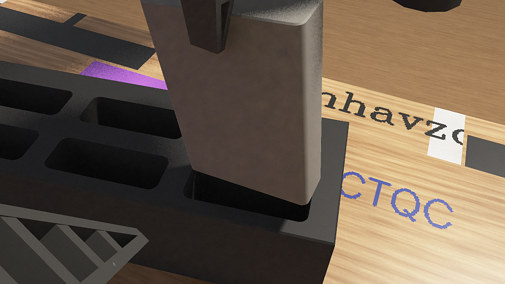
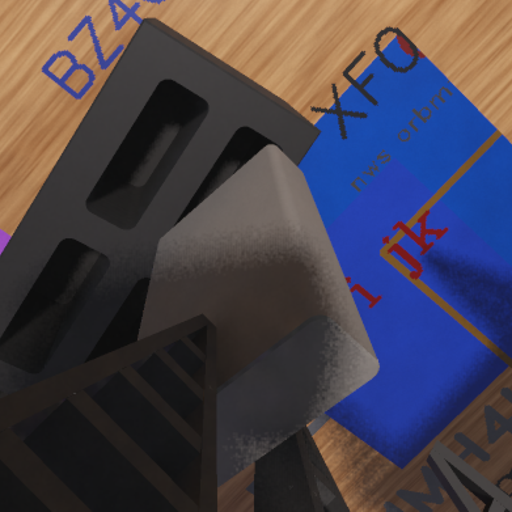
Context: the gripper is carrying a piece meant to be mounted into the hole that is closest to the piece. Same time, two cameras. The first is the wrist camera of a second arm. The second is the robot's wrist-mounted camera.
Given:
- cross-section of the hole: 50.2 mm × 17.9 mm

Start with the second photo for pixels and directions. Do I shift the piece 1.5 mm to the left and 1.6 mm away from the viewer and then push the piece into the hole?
No. Swing the piece's tail end 5.4° to the right and 5.2° toward the viewer, pivoting on its leading end. Turn it 13.0° anticlockwise, as seen from its tail end. Then make that move, and guide it straight in.

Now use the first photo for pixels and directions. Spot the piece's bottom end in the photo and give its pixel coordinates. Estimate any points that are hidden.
(254, 172)

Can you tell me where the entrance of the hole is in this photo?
(247, 191)

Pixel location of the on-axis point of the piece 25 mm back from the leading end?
(246, 122)

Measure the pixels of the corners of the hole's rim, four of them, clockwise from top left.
(195, 162), (313, 186), (307, 223), (180, 196)

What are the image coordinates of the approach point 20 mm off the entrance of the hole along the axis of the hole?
(248, 158)

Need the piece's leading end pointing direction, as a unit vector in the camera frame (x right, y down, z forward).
[0.10, 0.71, 0.70]

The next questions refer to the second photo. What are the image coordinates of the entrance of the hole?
(222, 200)

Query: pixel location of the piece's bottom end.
(229, 210)

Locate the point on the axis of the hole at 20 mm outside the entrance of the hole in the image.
(228, 226)

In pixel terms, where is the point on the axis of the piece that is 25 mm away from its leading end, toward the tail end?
(231, 260)

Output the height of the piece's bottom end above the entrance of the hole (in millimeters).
12.7

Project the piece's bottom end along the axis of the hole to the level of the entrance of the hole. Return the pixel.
(225, 194)

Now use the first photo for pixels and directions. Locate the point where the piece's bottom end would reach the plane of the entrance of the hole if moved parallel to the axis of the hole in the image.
(253, 192)

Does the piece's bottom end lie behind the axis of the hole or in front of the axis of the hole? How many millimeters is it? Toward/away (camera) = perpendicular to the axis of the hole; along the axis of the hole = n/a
0.4 mm in front

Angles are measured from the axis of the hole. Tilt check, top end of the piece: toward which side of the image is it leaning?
Left

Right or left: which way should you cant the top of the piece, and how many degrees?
Right, 7.3 degrees
